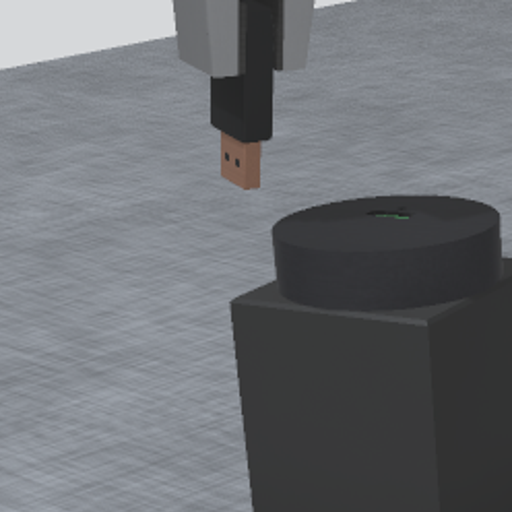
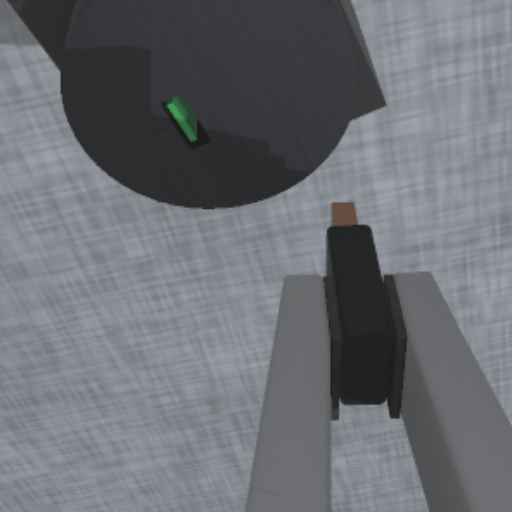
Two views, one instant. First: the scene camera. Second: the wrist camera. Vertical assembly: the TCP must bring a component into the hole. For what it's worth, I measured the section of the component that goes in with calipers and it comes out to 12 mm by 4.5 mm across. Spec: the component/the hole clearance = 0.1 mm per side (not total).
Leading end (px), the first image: [240, 182]
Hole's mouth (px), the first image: [390, 214]
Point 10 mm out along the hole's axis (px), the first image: [387, 172]
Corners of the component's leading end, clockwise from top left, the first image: [220, 176], [236, 174], [260, 188], [244, 190]
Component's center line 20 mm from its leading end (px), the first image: [241, 99]
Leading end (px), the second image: [342, 226]
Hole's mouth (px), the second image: [186, 123]
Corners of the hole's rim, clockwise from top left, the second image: [159, 103], [181, 93], [212, 141], [190, 150]
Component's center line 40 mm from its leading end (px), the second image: [363, 362]
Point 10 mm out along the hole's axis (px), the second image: [186, 153]
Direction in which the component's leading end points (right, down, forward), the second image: [-0.02, -0.54, 0.84]
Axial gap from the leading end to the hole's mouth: 9.8 mm
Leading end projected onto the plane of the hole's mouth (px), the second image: [335, 196]
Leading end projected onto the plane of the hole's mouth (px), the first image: [244, 222]

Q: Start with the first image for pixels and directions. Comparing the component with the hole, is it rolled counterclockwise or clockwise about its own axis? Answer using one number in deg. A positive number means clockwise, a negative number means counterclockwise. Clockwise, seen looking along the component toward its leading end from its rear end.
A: 24

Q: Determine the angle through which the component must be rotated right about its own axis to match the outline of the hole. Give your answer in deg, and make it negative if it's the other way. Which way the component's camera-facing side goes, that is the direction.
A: 24

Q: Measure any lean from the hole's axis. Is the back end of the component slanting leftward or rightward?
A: It slants rightward.

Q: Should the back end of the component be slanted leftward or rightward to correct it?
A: It should be slanted leftward.

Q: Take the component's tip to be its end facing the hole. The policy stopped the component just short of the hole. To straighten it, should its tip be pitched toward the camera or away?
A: Its tip should be pitched toward the camera.
